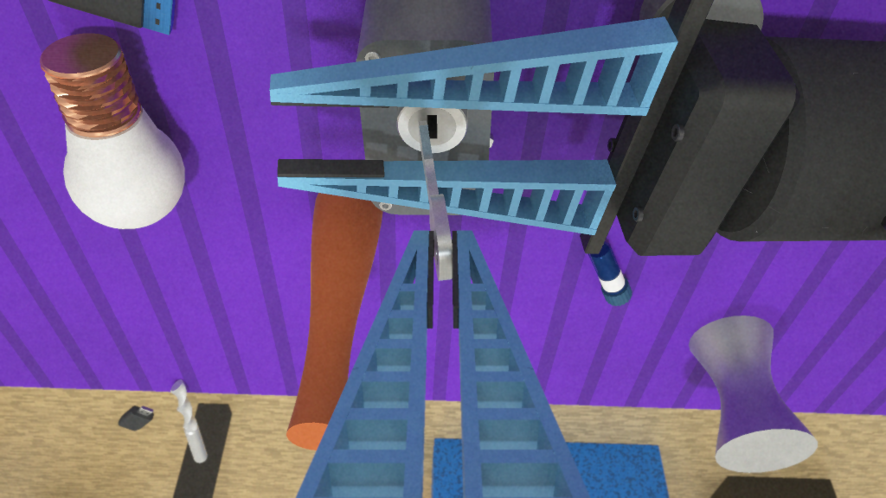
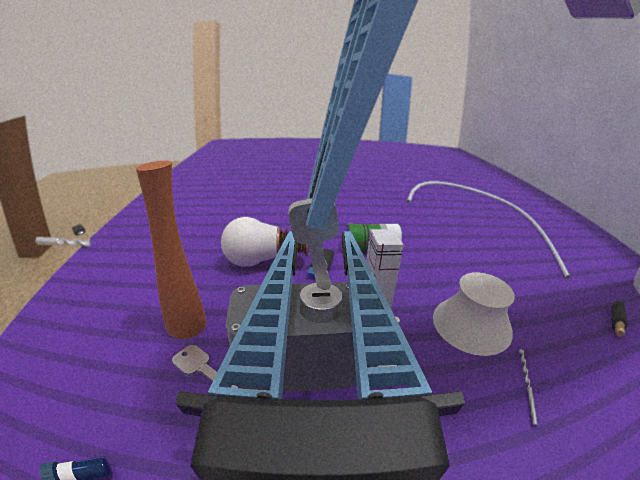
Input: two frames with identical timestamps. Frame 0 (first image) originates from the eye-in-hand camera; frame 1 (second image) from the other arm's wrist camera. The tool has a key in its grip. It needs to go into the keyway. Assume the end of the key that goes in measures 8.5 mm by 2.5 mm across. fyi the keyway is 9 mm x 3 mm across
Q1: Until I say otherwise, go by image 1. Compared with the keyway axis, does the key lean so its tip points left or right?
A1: left

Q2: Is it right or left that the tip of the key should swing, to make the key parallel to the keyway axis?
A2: right

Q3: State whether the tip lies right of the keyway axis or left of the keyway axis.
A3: left

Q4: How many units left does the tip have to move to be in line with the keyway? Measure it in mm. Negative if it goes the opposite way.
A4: -3.0

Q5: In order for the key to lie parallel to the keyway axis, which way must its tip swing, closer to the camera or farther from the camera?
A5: farther

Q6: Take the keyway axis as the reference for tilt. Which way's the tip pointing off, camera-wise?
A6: Toward the camera.

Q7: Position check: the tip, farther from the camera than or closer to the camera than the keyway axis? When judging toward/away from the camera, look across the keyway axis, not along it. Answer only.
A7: closer

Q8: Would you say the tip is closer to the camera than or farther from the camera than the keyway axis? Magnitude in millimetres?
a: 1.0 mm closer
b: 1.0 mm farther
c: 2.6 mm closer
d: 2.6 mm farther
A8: c

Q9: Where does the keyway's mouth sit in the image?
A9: (432, 126)

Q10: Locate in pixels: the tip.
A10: (422, 123)

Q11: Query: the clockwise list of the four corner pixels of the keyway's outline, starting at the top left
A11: (426, 114), (437, 114), (437, 138), (427, 138)

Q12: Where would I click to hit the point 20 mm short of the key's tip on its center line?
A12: (431, 178)

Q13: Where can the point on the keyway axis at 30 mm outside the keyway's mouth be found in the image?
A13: (429, 196)

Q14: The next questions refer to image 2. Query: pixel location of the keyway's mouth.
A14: (321, 294)

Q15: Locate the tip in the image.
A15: (326, 287)

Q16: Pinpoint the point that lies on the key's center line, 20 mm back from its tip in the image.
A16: (320, 257)

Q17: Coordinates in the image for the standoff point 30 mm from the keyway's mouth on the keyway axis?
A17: (323, 240)

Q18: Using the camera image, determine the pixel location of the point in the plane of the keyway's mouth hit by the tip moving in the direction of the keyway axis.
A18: (326, 291)

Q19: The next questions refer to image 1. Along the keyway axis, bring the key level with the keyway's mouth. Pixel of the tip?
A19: (422, 119)
